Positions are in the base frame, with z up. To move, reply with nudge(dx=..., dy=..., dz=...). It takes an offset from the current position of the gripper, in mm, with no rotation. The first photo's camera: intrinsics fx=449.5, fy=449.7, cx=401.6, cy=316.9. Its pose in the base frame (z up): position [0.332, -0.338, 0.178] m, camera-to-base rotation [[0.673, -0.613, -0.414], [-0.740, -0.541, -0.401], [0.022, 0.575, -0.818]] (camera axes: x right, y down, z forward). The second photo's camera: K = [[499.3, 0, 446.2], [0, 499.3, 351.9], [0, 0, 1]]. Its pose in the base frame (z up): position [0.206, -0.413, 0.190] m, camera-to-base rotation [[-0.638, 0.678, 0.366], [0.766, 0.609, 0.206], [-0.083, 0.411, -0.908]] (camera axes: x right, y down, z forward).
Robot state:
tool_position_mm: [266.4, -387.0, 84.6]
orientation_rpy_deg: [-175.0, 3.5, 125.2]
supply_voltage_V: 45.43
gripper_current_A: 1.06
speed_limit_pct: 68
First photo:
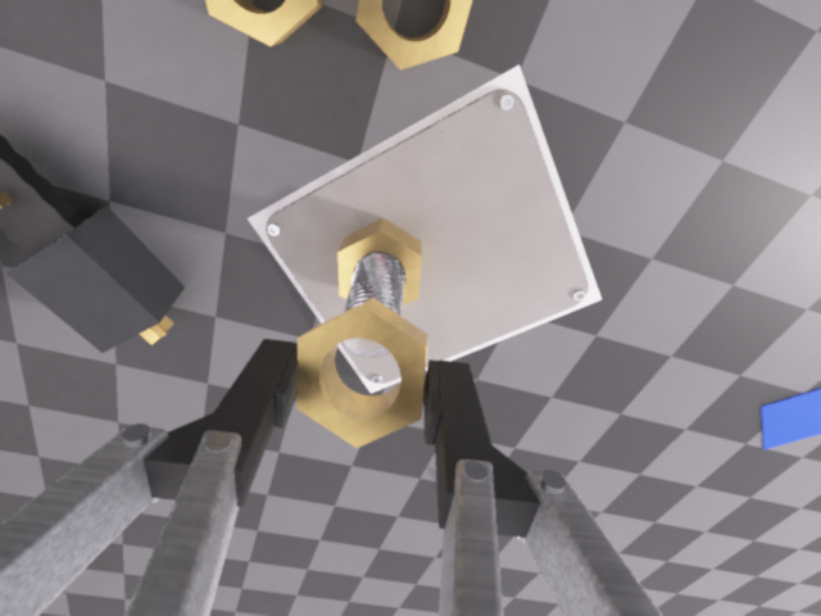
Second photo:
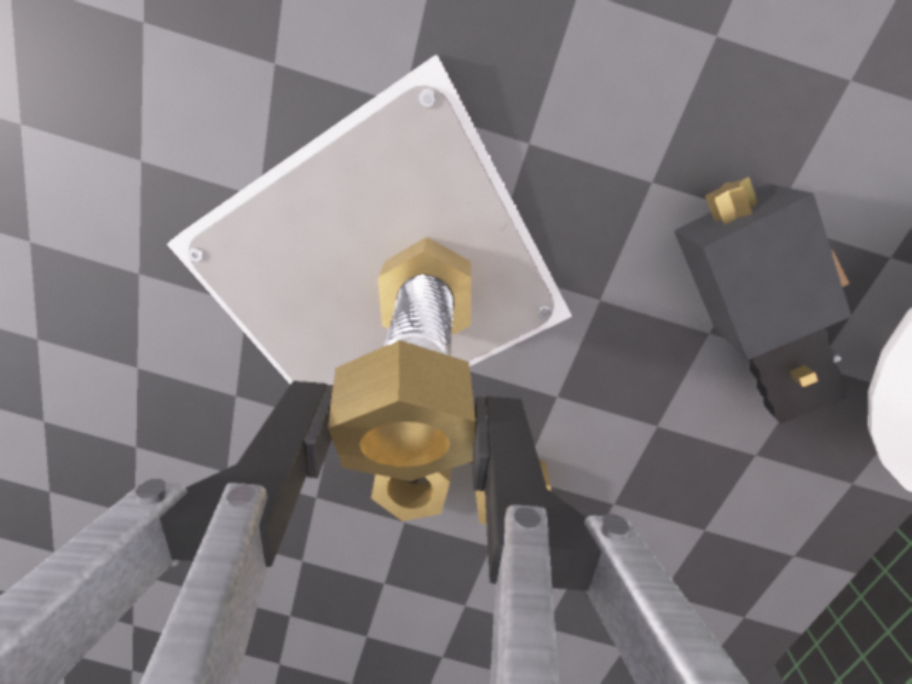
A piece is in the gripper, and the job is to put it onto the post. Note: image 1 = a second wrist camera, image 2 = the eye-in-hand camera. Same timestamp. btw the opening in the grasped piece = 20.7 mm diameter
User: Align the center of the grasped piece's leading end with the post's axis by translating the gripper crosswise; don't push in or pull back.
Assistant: nudge(dx=0.1, dy=2.0, dz=-0.2)
